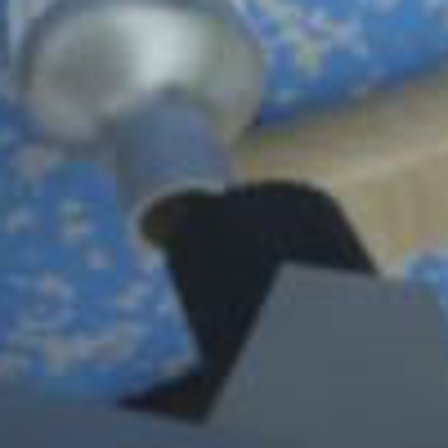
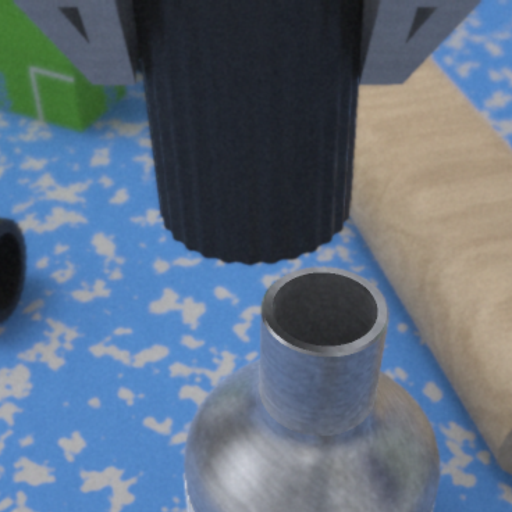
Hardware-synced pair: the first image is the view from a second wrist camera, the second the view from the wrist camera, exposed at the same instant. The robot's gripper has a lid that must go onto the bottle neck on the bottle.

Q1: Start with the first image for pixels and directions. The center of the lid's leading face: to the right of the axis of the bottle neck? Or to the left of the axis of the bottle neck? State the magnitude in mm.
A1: 5.6 mm right
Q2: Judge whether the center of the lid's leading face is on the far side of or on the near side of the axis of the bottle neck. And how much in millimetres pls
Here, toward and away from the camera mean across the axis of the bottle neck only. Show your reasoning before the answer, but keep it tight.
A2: The first image: leading end at x=255, y=242, bottle neck at x=187, y=221
The second image: leading end at x=255, y=203, bottle neck at x=324, y=307
Let g be the gap along the axis, d the offset away from the first image's camera, and s the offset to the right in the first image
s ≈ 5.6 mm
In the first image it looks 3.7 mm out along the axis: 0.75 g + 0.66 d - 0.02 s = 3.7
In the second image it looks -7.3 mm across the axis (right is positive): 0.91 d - 0.41 s = -7.3
Solving: g = 9.9 mm, d = -5.5 mm
=> 5.5 mm to the near side
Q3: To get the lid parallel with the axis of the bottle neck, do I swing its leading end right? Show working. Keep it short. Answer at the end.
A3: Leading end at x=255, y=242
10 mm back along its center line: x=291, y=315
If it were straight, that would be at x=288, y=317
The difference has a component of 3.3 px right
At about 11.51 px/mm, that's 3.3 / 11.51 = 0.3 mm
Its tail end leans asin(0.3 / 10) = 2° that way, so its leading end points left
=> Yes
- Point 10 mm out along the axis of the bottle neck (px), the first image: x=212, y=290
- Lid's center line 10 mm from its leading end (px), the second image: x=252, y=106
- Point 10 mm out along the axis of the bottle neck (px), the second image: x=332, y=228
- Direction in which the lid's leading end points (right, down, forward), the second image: [0.03, 0.71, 0.71]
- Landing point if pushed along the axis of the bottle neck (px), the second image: x=254, y=281
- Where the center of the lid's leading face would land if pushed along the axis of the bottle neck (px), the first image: x=228, y=175
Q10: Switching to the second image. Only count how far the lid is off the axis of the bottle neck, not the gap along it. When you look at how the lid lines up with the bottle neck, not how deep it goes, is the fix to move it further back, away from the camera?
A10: No
